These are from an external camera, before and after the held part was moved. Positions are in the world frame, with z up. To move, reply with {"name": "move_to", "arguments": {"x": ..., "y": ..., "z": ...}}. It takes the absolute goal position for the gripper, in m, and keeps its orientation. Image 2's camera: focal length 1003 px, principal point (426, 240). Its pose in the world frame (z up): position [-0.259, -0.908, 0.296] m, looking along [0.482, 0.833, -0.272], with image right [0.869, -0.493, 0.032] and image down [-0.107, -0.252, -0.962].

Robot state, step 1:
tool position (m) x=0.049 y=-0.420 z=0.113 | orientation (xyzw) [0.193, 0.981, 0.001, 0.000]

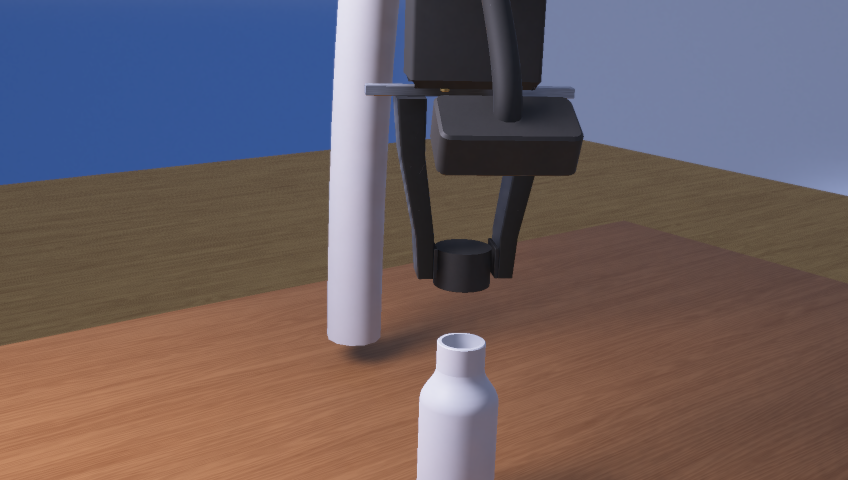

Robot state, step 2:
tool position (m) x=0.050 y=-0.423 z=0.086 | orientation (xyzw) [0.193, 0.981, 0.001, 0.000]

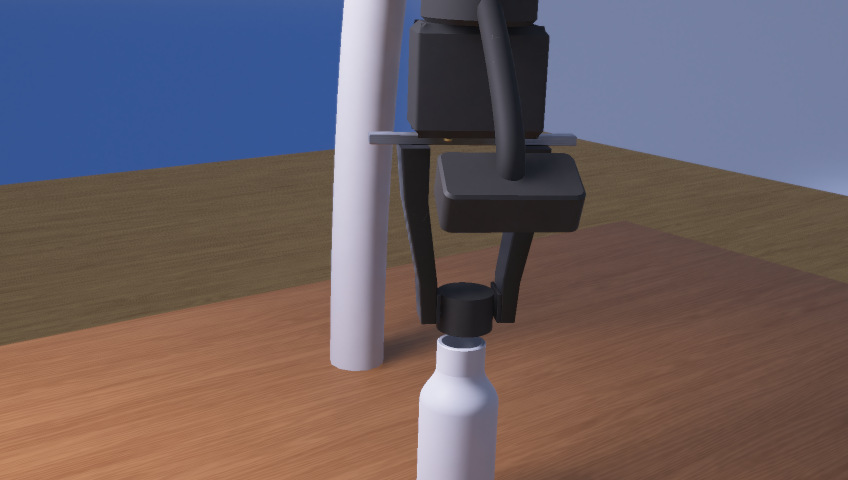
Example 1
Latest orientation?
[0.193, 0.981, 0.001, 0.000]

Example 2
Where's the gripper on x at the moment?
0.050 m

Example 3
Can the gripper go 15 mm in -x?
{"name": "move_to", "arguments": {"x": 0.035, "y": -0.423, "z": 0.086}}

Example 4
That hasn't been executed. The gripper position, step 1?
x=0.049 y=-0.420 z=0.113
